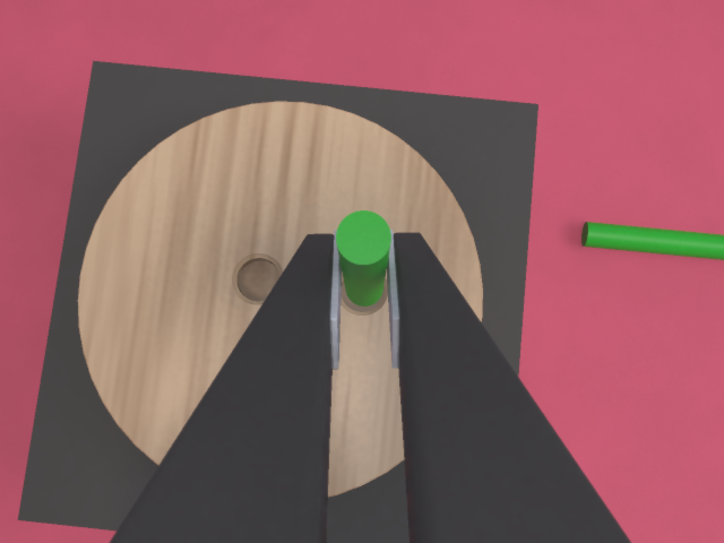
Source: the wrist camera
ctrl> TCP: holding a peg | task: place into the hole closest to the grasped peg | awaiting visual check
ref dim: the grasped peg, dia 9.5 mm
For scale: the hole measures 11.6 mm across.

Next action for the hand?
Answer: Shift the peg 0.9 mm up in the image. Then guide it straight in.
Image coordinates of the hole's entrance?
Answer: (362,289)
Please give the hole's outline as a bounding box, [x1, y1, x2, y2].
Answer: [340, 267, 384, 311]
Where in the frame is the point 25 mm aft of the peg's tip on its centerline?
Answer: (364,272)
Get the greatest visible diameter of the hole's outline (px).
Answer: 44
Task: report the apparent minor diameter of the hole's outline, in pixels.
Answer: 43
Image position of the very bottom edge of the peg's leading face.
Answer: (364,306)
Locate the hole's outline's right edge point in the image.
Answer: (384,289)
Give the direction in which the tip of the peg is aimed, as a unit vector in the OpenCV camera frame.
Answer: [0.01, 0.15, 0.99]
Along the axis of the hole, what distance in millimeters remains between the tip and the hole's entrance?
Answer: Can't tell exactly when looking along the axis: roughly 1 to 23 mm. A look from the side would settle it.
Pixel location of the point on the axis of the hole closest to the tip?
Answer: (362,284)
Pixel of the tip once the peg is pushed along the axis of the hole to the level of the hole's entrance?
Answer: (364,292)
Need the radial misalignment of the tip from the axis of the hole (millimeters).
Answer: 1.0
